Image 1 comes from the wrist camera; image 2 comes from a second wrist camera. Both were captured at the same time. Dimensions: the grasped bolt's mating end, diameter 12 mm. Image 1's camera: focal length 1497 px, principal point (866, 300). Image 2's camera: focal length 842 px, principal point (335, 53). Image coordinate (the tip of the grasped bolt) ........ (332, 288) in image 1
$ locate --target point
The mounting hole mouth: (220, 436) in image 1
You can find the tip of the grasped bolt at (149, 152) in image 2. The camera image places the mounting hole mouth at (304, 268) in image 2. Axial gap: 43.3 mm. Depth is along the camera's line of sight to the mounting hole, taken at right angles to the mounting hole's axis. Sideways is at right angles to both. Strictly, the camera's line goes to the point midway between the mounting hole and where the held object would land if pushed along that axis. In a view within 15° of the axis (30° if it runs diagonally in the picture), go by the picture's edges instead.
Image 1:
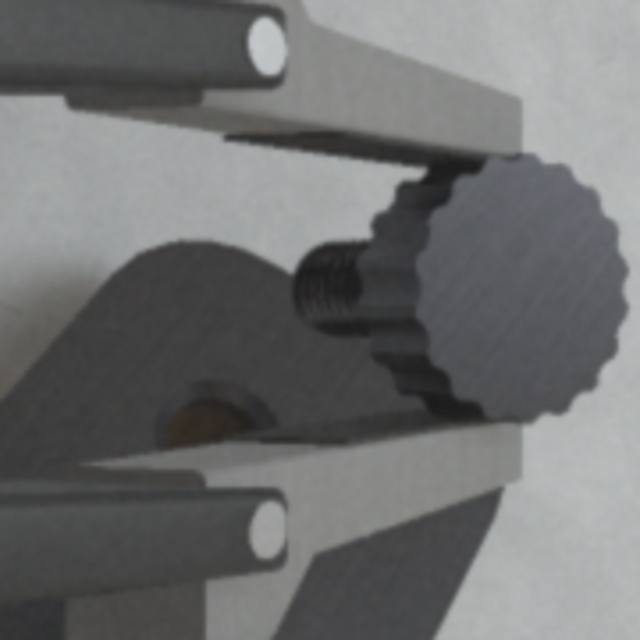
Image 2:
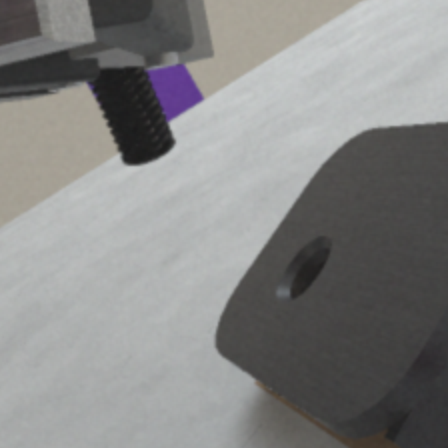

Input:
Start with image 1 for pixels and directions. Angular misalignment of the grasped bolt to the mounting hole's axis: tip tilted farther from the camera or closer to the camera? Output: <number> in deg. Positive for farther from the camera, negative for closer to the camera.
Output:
+15
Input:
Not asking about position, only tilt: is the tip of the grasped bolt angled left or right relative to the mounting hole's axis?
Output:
Left
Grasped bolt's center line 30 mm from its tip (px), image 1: (490, 288)
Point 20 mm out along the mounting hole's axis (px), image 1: (274, 373)
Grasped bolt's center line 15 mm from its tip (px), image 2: (123, 88)
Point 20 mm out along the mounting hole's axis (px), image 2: (236, 214)
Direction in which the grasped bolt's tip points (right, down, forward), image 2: [0.29, 0.90, 0.32]
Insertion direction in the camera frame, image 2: [0.72, 0.65, 0.26]
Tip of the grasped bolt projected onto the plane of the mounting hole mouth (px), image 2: (302, 274)
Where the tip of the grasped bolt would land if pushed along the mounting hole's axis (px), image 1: (207, 435)
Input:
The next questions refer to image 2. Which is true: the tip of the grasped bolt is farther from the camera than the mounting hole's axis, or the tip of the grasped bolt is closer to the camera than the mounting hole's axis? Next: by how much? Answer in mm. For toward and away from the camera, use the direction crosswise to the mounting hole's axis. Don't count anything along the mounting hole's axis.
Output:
Closer, 1.1 mm
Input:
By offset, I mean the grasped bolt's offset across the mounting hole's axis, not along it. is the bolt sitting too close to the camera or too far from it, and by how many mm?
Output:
too close to the camera, 1.1 mm
